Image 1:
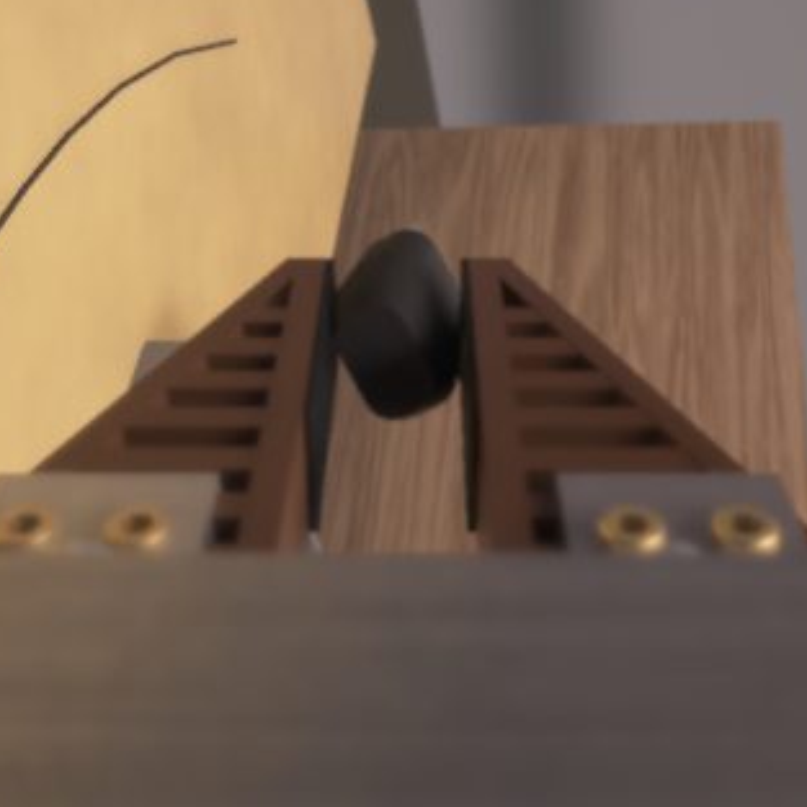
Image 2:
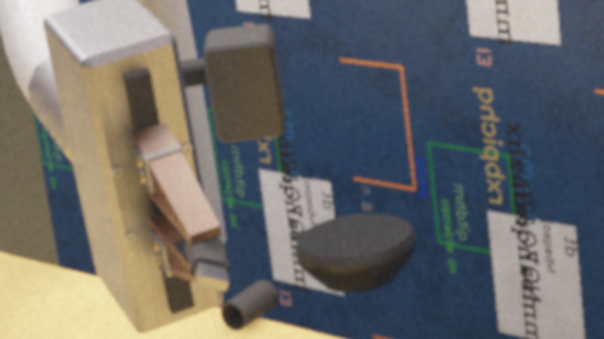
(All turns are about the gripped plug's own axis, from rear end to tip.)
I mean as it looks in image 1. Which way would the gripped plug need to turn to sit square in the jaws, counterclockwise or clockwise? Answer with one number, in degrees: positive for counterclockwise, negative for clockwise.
-28.2

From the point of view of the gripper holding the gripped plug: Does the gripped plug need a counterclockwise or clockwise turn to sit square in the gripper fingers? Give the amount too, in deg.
28.2° clockwise

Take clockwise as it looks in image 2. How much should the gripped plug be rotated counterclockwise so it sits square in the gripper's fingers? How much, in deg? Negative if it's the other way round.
28.2

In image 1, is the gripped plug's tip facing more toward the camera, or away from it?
Away
